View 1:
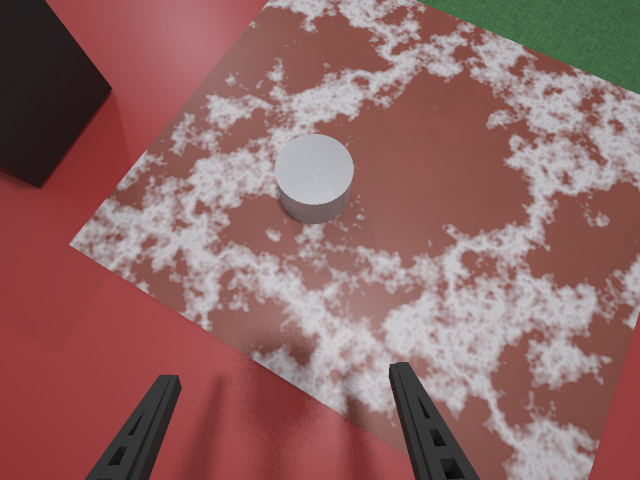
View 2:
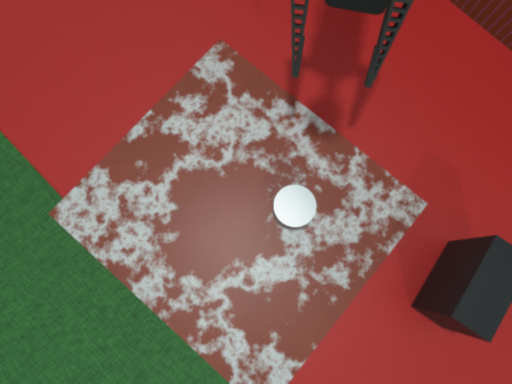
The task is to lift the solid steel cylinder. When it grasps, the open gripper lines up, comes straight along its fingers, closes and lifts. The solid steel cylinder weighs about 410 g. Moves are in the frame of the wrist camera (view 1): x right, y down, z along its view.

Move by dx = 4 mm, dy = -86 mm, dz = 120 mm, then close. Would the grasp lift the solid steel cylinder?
Yes.
